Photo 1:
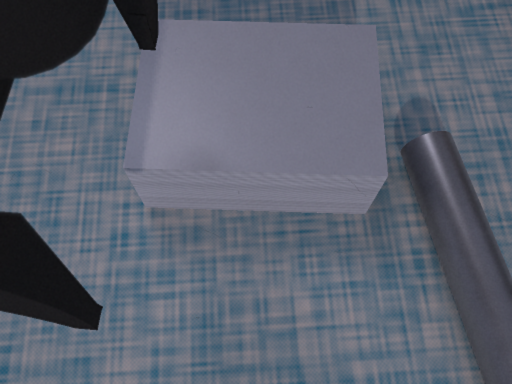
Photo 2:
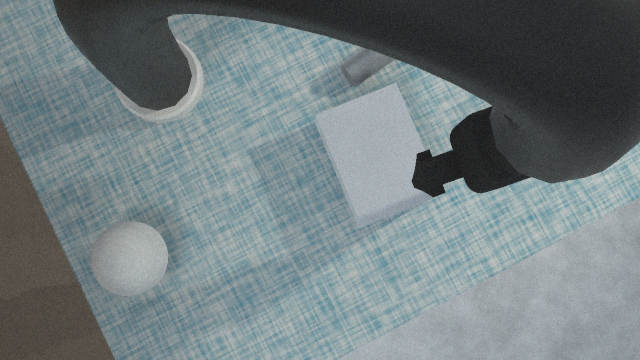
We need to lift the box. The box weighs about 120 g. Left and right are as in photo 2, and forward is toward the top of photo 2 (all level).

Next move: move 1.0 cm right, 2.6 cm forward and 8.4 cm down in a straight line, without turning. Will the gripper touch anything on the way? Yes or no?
Yes
